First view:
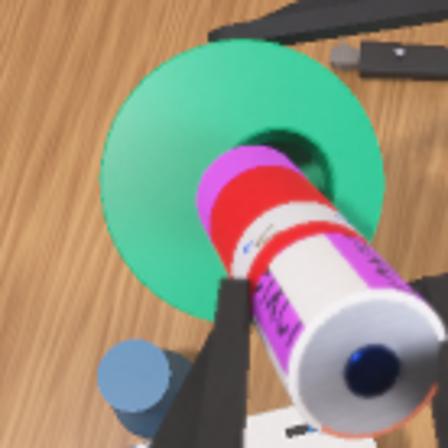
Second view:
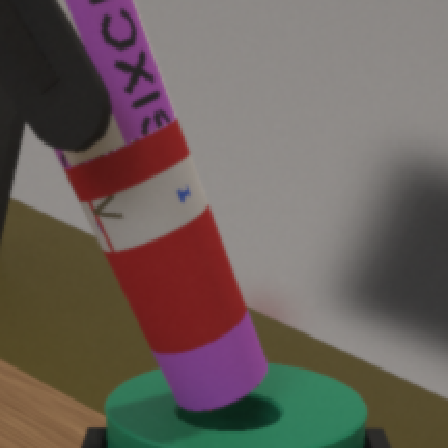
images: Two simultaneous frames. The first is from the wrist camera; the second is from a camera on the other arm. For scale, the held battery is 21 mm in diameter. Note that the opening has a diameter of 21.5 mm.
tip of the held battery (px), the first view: (250, 197)
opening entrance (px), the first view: (278, 184)
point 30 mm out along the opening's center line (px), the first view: (278, 178)
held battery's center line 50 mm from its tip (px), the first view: (324, 303)
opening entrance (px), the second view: (229, 409)
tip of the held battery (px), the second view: (221, 382)
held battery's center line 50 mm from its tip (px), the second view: (118, 140)
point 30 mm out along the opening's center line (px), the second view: (231, 260)
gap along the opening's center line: 4 mm
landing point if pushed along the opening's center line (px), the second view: (221, 399)
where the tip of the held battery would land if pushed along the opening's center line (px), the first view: (250, 198)
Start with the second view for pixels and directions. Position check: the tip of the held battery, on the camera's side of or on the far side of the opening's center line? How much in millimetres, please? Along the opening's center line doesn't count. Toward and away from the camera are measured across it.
far side, 6 mm
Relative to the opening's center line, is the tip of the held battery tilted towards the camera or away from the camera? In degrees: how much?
away, 11°
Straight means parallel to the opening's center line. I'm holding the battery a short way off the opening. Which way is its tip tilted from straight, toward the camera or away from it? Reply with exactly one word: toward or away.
away
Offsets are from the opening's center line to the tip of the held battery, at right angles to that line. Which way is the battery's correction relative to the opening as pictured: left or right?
Right
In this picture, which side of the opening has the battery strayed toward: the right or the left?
It has strayed toward the left.
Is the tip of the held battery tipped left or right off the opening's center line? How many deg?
right, 21°
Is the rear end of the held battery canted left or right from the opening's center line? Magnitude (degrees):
left, 21°
